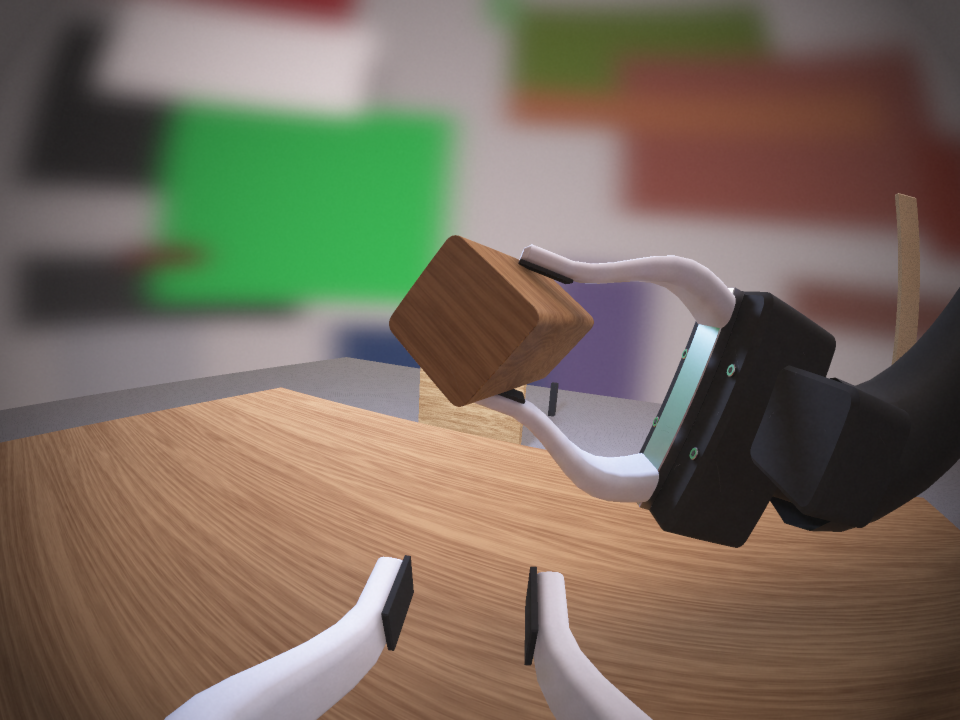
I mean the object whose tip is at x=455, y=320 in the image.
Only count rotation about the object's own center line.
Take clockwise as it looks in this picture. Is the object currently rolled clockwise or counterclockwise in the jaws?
clockwise

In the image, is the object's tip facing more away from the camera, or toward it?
toward

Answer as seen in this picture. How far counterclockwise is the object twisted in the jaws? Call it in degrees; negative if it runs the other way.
-22
